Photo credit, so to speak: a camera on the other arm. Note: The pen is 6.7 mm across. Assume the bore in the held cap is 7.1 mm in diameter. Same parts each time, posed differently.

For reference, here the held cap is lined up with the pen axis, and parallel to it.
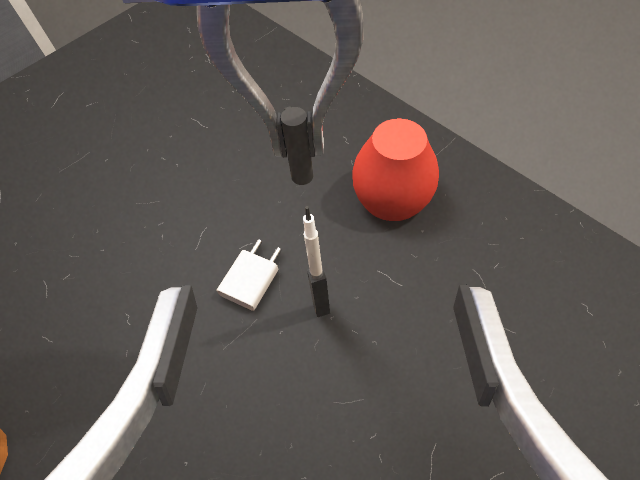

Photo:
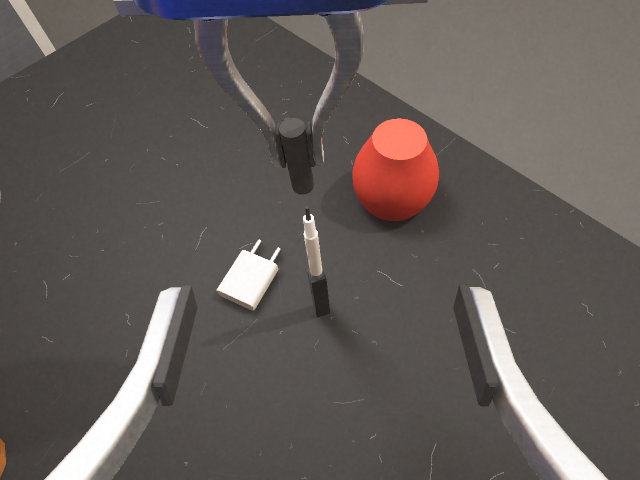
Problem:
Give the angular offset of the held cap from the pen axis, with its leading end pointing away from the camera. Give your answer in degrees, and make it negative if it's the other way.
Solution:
1
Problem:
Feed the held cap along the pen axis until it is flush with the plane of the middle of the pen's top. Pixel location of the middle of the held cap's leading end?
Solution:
(307, 215)
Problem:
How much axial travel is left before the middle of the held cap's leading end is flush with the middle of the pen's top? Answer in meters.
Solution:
0.0266 m

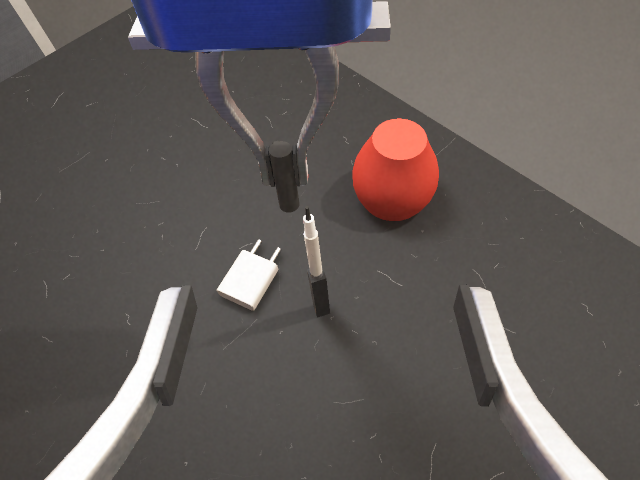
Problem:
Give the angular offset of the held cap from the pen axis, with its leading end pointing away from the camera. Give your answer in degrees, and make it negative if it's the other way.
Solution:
-5
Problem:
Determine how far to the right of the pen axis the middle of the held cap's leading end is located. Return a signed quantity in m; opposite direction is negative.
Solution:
-0.0091
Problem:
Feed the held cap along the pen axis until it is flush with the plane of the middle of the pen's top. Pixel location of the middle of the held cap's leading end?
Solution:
(289, 207)
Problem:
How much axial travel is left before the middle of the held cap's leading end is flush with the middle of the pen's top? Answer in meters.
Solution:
0.0022 m
